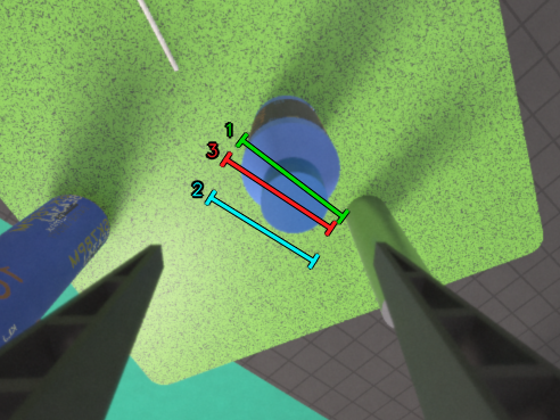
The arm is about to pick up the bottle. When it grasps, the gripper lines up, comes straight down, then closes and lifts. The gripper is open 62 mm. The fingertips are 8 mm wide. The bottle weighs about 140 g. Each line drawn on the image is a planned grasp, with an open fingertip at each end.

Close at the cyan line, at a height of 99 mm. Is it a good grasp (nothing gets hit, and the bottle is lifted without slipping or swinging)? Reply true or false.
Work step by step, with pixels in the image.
Open fingertips: (210, 197) and (313, 261)
Way in: clear.
Between the pads: nothing. They close 10 mm to the side of it.
Answer: false
